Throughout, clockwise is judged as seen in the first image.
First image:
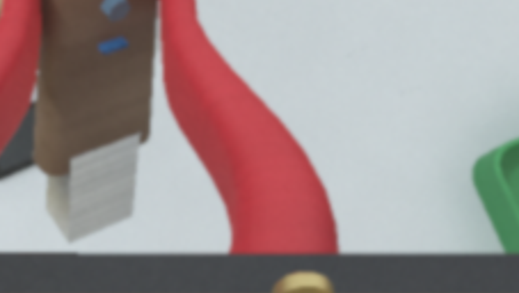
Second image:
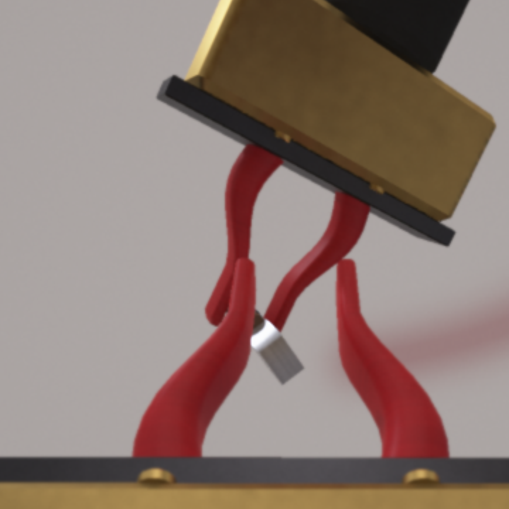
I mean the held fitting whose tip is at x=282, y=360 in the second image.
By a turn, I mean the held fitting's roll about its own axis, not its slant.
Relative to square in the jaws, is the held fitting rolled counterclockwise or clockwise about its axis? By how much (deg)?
Counterclockwise, 31°
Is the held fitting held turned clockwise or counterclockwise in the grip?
Counterclockwise
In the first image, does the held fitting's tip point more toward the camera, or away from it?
Away
